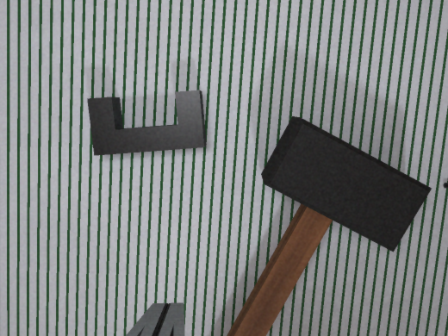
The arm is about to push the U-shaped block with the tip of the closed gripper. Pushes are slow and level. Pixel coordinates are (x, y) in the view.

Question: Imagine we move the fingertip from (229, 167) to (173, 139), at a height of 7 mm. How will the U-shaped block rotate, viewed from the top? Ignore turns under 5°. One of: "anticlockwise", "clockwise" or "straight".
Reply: anticlockwise
